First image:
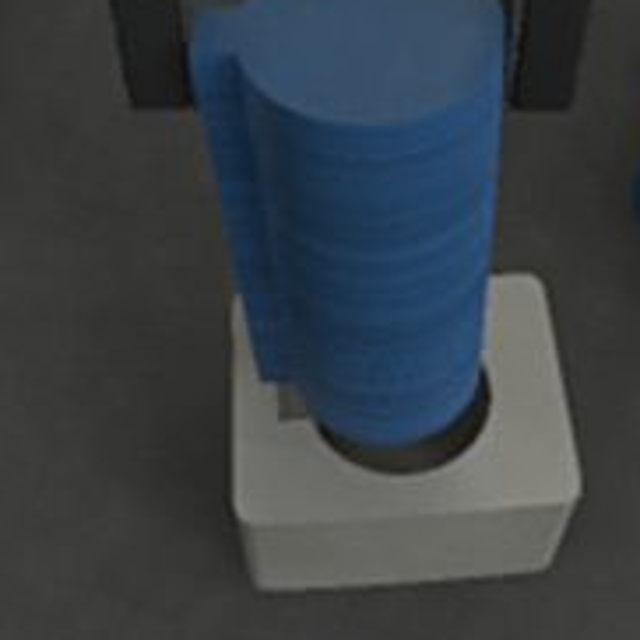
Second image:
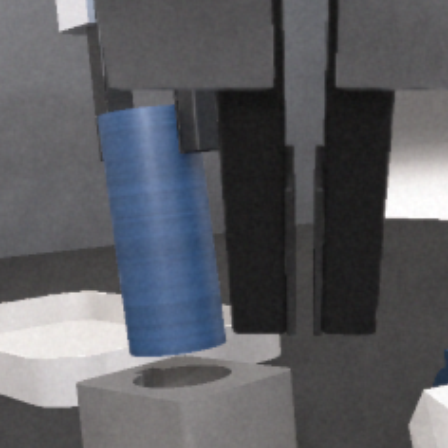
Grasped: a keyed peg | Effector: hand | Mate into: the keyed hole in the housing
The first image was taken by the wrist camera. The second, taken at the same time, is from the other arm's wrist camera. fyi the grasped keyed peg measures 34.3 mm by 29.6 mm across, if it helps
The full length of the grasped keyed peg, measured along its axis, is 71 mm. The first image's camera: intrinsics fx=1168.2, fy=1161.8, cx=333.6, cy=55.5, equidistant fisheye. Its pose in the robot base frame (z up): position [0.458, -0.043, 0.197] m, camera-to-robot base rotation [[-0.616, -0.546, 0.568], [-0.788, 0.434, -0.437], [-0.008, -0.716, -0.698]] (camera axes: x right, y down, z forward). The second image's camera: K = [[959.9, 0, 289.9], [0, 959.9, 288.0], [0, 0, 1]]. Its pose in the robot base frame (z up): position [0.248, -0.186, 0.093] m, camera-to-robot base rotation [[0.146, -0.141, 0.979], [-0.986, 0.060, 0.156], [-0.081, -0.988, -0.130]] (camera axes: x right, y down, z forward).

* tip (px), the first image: (386, 360)
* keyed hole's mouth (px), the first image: (399, 392)
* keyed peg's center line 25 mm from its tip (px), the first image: (381, 269)
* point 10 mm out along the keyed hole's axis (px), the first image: (401, 361)
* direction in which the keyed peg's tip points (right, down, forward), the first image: [0.06, 0.71, 0.70]
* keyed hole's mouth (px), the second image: (182, 376)
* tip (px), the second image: (178, 347)
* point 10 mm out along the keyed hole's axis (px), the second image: (179, 343)
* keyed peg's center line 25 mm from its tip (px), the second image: (167, 266)
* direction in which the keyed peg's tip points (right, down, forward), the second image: [0.12, 0.99, 0.10]
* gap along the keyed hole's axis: 8.5 mm
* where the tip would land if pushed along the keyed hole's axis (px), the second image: (180, 374)
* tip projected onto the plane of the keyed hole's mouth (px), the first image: (384, 386)
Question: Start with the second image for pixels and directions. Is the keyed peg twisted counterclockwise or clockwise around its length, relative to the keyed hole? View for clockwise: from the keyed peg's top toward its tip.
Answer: clockwise
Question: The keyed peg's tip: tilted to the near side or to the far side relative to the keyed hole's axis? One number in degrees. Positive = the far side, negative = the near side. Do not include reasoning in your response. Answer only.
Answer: -2
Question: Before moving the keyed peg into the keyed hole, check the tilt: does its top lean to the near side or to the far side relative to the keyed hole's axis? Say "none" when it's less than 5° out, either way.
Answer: none
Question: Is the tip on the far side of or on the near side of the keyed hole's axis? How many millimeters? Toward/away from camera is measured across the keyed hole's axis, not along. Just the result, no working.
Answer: 2.6 mm to the far side
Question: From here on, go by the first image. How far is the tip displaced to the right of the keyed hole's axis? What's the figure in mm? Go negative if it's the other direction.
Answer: -2.4
